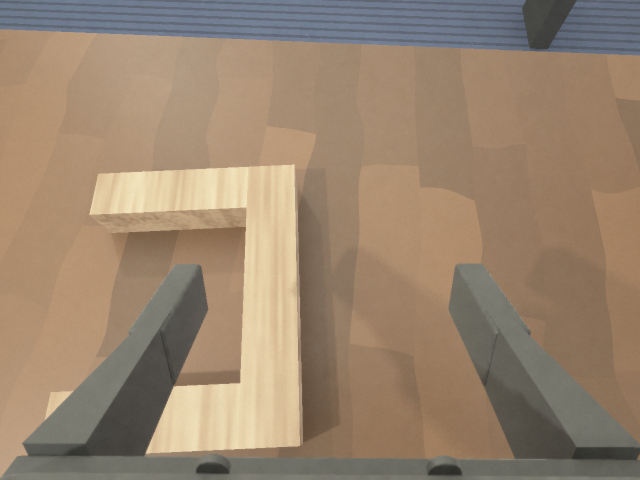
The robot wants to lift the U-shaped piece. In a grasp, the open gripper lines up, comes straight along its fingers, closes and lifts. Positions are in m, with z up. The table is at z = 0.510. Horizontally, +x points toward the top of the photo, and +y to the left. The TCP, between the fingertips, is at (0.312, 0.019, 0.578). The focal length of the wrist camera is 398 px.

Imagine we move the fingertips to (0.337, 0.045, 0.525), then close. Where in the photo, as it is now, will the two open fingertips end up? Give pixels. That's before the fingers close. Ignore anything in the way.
(187, 269) and (354, 268)

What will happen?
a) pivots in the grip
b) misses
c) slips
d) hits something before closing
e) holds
e

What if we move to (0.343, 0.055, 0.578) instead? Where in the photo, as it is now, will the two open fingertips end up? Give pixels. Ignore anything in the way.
(112, 204) and (334, 203)

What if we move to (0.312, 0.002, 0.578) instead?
(258, 287) and (505, 287)
